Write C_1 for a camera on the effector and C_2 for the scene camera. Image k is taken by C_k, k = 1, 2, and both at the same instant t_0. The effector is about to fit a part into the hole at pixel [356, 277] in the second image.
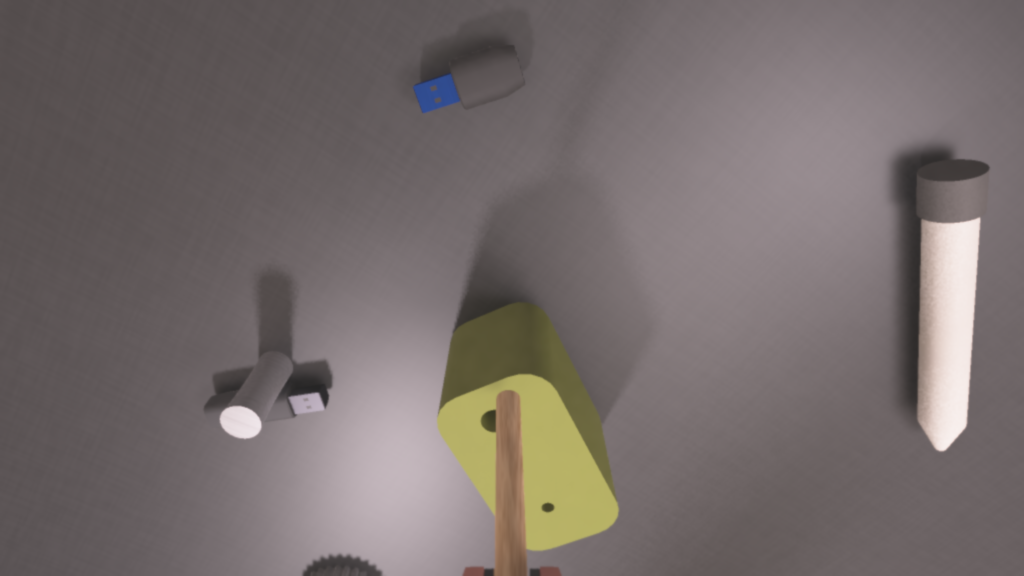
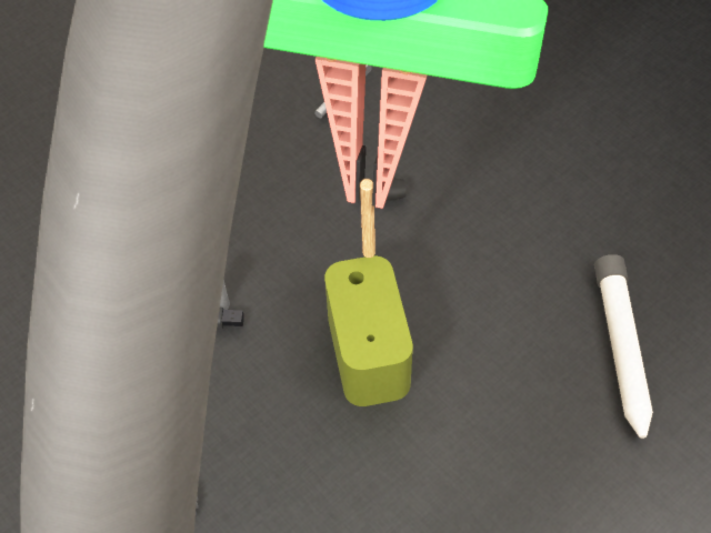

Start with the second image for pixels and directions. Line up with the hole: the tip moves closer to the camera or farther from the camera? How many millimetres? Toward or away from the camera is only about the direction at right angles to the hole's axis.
Closer, 12.3 mm

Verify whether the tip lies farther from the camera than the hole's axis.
Yes

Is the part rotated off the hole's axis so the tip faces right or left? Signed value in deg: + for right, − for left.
1

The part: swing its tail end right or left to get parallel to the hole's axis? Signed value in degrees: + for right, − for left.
1

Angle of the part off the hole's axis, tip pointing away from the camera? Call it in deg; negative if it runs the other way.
5

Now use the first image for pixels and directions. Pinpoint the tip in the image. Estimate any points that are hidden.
(508, 398)

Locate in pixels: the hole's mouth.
(495, 421)

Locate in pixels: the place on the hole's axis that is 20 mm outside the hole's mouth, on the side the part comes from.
(493, 468)

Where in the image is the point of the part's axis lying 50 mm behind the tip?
(510, 557)

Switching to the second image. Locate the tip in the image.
(369, 252)

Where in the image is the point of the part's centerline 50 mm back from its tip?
(367, 207)

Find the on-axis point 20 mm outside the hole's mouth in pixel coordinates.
(355, 258)

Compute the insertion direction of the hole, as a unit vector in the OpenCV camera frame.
[0.02, 0.55, 0.84]

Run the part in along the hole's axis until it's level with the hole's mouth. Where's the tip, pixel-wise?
(369, 259)

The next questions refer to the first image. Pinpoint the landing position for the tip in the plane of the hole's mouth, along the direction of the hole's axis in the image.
(508, 383)
